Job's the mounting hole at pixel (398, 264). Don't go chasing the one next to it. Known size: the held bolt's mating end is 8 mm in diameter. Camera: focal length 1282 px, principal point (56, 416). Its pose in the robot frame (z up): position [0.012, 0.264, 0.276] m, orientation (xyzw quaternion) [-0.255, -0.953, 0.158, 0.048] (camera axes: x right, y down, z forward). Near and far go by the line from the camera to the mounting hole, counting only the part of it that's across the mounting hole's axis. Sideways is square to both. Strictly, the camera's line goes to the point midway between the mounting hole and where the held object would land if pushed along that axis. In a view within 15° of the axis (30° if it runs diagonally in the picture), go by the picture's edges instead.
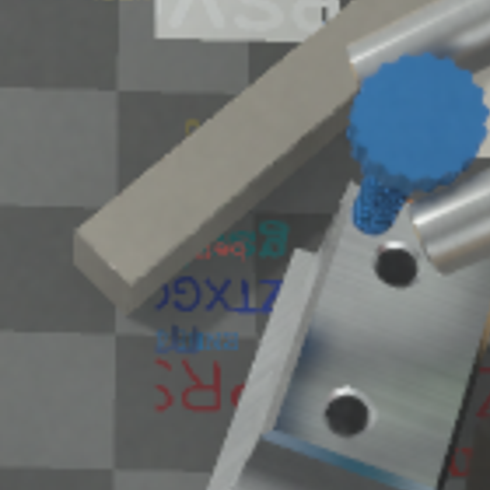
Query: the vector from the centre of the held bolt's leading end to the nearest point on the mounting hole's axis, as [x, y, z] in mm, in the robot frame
[-12.4, 2.8, 0.0]

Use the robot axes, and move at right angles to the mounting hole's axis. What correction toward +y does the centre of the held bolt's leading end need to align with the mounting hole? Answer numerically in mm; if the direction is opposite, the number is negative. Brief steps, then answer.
Move to the right ≈ 8.5 mm, along [-0.49, 0.87, 0.00]
Move away from the viewer ≈ 9.5 mm, along [-0.87, -0.49, 0.00]
y: 8.5 × 0.87 + 9.5 × -0.49 = 2.7 mm
Answer: 2.7

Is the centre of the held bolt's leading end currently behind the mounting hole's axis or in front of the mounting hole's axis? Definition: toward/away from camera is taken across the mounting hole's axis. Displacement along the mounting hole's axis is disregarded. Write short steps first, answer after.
Tip at (373, 215), mounting hole at (398, 264)
Gap along the axis ≈ 27.7 mm
Pushed straight in, it lands at (338, 281)
Its miss has a component of 43.0 px toward the viewer
Scale that way ≈ 4.55 px/mm
Offset = 43.0 / 4.55 = 9.5 mm
Answer: in front

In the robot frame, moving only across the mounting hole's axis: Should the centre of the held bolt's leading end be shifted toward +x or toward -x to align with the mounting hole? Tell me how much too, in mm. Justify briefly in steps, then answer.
Move to the right ≈ 8.5 mm, along [-0.49, 0.87, 0.00]
Move away from the viewer ≈ 9.5 mm, along [-0.87, -0.49, 0.00]
x: 8.5 × -0.49 + 9.5 × -0.87 = -12.4 mm
Answer: -x, 12.4 mm

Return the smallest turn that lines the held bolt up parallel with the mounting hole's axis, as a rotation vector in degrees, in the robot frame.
[5, -10, 0]

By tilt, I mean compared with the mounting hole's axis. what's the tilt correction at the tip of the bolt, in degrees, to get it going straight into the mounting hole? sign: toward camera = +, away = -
+11°

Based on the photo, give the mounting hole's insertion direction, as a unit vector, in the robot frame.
[0.00, 0.00, -1.00]
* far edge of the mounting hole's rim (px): (407, 248)
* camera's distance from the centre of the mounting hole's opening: 26.4 cm
